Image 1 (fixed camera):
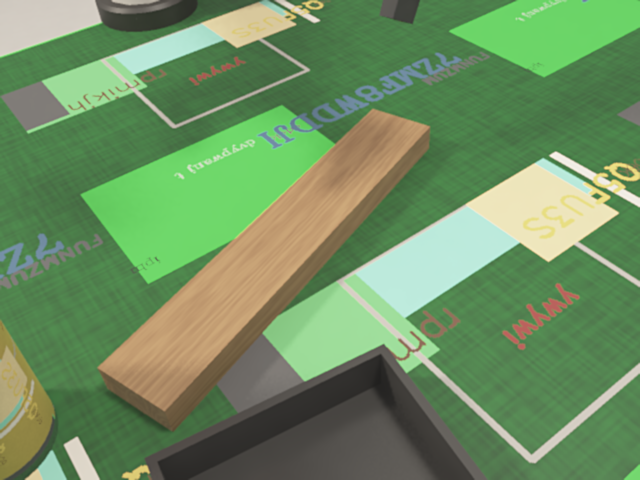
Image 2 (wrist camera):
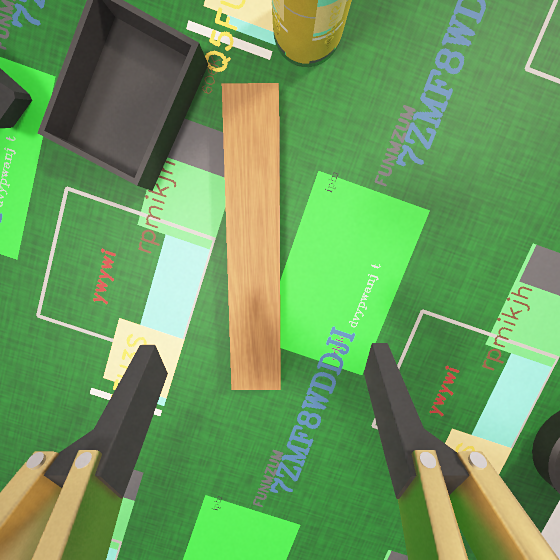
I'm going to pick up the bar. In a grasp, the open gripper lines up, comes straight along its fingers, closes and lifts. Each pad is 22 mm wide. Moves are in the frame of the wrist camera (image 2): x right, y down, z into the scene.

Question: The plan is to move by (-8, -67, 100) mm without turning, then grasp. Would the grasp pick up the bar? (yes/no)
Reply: yes

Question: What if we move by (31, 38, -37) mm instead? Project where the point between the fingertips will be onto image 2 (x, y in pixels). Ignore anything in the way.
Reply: (349, 502)

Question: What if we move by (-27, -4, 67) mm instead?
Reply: (230, 326)

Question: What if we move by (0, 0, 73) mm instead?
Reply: (269, 331)

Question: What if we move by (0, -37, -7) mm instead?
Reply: (263, 279)

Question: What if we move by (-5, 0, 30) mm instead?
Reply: (257, 345)

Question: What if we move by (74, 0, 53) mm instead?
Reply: (383, 337)

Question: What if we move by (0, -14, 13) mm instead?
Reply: (265, 324)

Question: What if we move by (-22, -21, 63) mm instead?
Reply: (237, 303)
